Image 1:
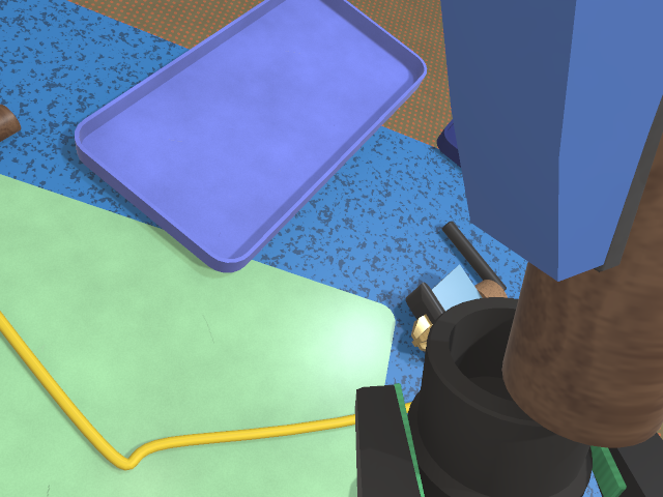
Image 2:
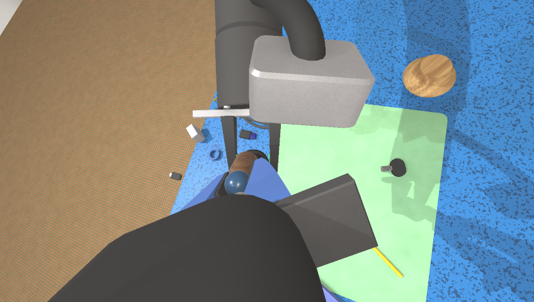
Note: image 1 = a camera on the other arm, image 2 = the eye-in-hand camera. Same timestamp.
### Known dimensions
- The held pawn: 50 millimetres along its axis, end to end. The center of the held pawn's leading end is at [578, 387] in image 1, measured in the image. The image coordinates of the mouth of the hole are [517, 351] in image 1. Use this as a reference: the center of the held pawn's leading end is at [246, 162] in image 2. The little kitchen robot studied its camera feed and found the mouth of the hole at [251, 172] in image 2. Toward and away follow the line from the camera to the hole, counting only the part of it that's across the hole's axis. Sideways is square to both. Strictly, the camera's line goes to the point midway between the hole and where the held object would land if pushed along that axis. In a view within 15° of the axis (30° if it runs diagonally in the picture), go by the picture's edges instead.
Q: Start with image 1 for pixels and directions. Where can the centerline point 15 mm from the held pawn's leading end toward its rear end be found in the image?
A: [616, 283]
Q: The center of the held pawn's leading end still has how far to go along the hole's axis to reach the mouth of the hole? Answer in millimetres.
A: 2.8 mm
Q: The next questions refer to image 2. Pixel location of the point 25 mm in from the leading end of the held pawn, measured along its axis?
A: [242, 173]
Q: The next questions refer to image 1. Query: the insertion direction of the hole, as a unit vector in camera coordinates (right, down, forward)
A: [0.00, 0.83, 0.56]
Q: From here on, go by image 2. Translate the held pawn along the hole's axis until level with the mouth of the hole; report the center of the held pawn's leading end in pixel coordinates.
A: [247, 161]
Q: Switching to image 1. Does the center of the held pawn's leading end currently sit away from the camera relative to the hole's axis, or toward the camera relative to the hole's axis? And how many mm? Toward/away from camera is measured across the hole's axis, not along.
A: 5.8 mm toward
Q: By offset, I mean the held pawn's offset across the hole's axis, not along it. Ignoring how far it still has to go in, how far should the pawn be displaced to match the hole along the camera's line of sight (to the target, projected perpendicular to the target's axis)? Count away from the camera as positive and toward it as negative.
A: +5.8 mm
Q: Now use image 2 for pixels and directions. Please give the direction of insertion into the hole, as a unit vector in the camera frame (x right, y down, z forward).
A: [0.01, -0.23, 0.97]
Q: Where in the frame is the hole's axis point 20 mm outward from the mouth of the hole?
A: [249, 181]
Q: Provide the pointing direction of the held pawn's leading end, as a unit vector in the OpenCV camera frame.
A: [0.02, -0.25, 0.97]
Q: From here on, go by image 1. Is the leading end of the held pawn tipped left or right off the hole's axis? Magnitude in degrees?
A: 0 degrees
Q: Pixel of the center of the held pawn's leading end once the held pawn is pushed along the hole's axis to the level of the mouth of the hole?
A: [573, 403]
